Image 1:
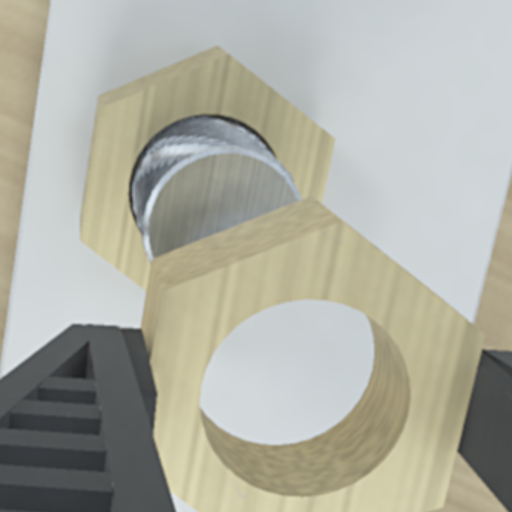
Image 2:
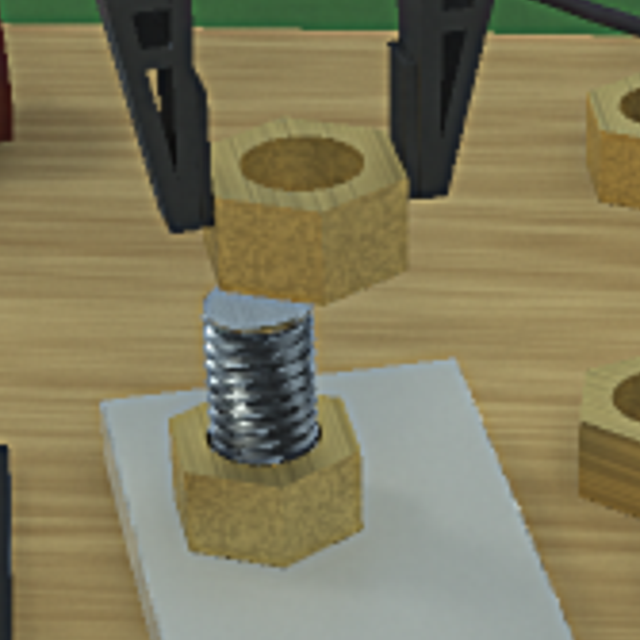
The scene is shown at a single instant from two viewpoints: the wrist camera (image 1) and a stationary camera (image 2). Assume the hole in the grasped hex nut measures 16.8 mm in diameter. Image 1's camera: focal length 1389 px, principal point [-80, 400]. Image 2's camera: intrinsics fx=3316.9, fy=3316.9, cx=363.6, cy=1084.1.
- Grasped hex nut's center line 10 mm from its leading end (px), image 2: [302, 188]
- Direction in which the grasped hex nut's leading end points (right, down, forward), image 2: [0.02, 0.76, 0.65]

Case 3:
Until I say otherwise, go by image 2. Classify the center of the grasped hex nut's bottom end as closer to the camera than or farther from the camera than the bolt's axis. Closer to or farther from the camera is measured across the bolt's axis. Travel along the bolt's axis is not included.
Closer

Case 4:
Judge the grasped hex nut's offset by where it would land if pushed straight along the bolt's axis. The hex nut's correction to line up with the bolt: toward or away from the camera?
Away
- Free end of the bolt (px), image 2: [257, 300]
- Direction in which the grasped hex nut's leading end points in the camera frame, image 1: [0.09, -0.29, 0.95]
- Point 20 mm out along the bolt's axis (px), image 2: [250, 168]
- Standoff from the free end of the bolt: 10.7 mm
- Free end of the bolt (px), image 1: [224, 228]
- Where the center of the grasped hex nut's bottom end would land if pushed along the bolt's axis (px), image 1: [264, 326]
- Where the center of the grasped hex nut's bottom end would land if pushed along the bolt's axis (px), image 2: [307, 327]
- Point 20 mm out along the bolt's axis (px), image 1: [248, 276]
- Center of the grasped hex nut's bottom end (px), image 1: [279, 356]
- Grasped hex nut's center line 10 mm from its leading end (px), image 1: [297, 388]
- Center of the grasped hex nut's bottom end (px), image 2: [304, 257]
